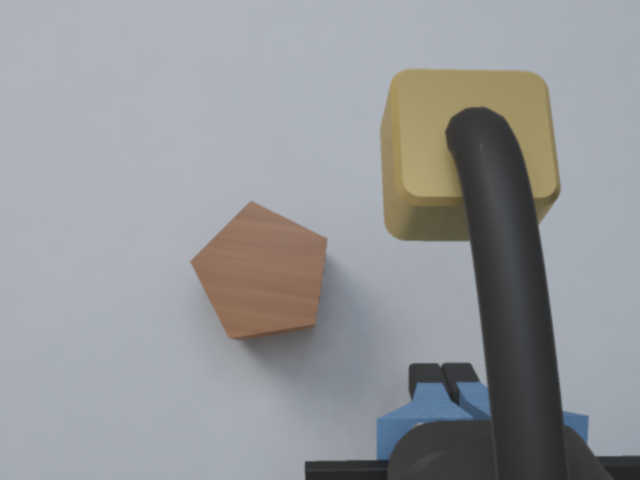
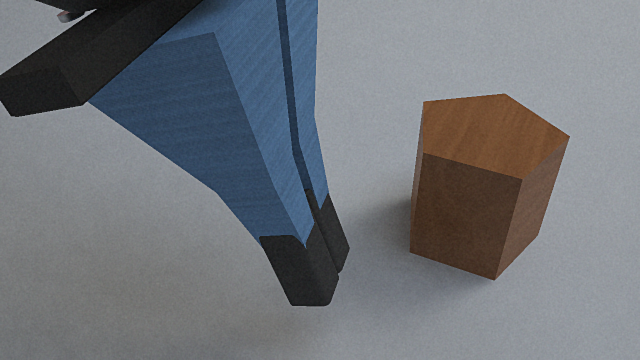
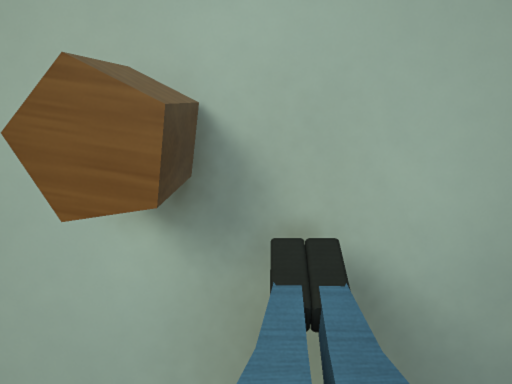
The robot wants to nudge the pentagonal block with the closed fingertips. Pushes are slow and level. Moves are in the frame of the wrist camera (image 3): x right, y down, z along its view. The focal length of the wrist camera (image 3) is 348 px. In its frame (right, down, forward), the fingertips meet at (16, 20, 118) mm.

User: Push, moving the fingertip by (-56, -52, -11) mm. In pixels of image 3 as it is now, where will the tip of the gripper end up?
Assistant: (128, 88)

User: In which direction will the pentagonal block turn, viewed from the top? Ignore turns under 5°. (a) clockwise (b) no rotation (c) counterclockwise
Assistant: c

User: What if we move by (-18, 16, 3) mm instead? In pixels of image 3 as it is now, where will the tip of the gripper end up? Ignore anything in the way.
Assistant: (251, 295)

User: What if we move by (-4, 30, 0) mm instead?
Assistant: (292, 337)

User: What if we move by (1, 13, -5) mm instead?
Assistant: (309, 291)

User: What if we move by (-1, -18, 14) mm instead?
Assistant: (297, 196)

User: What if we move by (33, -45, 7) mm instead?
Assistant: (393, 121)
